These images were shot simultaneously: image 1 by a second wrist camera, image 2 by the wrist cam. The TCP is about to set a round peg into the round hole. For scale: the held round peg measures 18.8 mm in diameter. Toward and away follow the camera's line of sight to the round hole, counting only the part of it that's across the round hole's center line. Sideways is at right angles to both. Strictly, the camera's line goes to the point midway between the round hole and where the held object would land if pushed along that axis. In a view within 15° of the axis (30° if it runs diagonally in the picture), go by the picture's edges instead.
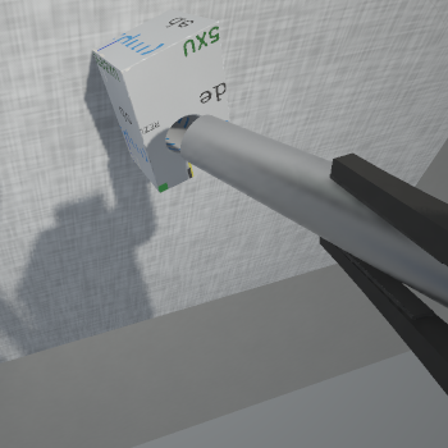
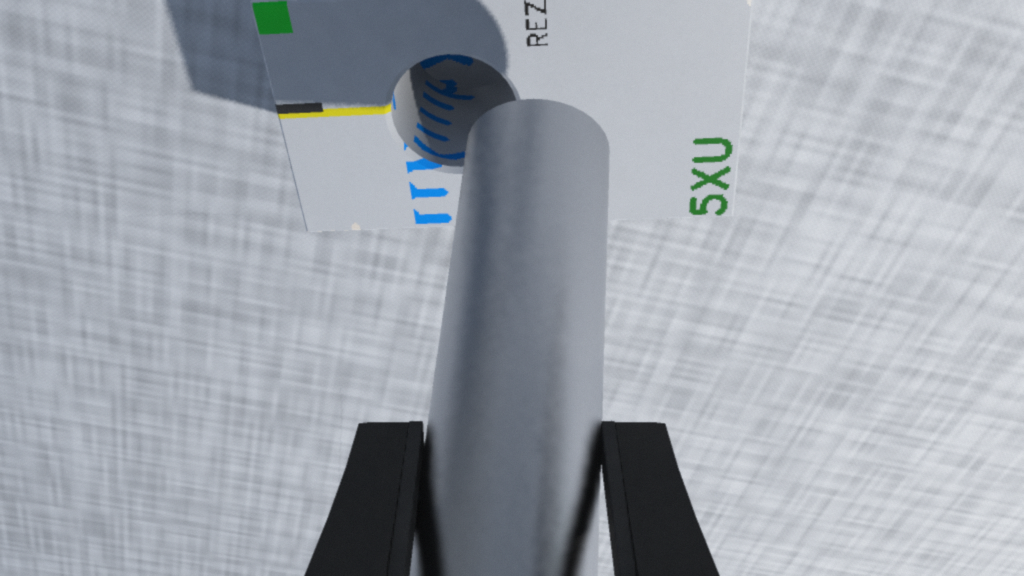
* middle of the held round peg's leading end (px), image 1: (198, 138)
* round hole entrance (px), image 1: (186, 135)
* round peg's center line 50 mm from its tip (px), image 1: (375, 222)
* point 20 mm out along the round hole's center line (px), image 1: (216, 160)
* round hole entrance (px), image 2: (454, 115)
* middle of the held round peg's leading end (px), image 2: (538, 150)
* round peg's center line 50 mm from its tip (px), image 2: (507, 510)
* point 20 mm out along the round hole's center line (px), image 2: (443, 190)
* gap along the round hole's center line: 19 mm
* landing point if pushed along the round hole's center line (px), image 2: (539, 83)
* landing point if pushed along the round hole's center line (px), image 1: (171, 117)
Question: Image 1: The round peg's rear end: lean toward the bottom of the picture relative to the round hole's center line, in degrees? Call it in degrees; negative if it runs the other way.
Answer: -12
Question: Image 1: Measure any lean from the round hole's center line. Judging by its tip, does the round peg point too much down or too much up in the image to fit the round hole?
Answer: down
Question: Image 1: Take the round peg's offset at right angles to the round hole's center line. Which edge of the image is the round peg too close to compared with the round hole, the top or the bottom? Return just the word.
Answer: top
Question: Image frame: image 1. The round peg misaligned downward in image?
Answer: No
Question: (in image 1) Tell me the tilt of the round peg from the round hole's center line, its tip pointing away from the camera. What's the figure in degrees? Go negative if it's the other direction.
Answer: -11
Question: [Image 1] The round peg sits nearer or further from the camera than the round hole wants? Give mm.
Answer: Nearer, 14 mm.
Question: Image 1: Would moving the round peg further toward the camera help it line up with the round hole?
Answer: No
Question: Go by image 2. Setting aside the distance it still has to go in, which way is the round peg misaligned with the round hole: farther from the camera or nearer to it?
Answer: Nearer
